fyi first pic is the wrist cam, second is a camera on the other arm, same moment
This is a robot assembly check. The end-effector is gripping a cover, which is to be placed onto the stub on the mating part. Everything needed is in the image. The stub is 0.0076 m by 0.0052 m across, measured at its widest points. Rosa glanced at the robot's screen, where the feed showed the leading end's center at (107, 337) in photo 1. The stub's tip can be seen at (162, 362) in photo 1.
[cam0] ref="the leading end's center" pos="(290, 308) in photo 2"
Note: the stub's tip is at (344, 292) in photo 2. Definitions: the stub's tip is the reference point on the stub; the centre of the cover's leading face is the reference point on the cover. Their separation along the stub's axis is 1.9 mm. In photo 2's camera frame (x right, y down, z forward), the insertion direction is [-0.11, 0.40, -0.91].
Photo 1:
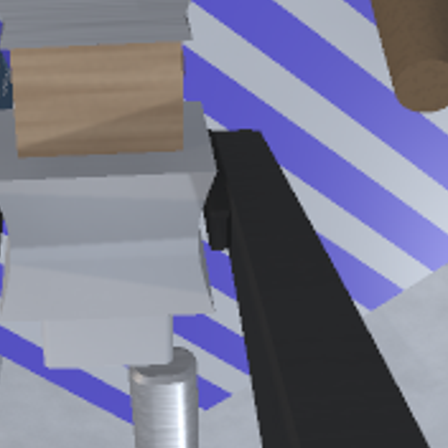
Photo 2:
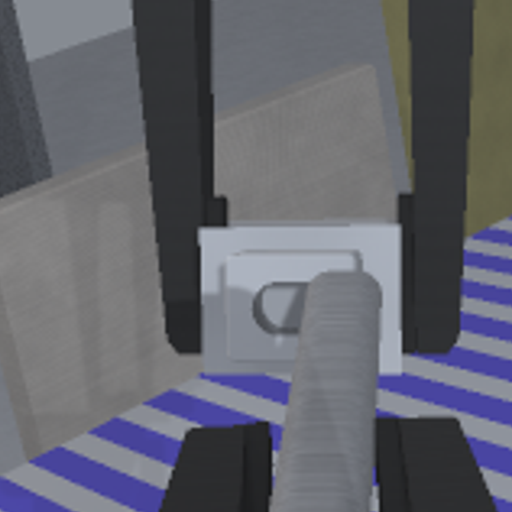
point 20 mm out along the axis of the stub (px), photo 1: (154, 239)
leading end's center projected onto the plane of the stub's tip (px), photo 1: (108, 348)
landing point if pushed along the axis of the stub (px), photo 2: (288, 315)

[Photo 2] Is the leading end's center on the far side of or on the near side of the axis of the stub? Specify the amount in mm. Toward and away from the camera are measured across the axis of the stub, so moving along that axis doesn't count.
far side, 3 mm

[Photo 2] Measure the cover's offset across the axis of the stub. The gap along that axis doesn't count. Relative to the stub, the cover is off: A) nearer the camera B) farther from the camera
B

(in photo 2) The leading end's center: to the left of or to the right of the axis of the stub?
left
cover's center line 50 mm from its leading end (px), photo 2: (339, 270)
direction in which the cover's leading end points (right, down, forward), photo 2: [-0.17, 0.13, -0.98]

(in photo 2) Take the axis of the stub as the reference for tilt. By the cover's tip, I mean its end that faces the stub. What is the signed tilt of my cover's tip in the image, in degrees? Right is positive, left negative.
-5.7°

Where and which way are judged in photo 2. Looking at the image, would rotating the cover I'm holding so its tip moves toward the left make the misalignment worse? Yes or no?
Yes

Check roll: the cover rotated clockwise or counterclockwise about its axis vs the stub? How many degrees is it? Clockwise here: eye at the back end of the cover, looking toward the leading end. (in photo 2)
0.0°

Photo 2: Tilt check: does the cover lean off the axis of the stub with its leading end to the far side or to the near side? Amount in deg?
near side, 15.4°

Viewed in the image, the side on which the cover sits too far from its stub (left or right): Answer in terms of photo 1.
Left

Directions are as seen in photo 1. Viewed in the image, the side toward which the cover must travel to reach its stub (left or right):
Right
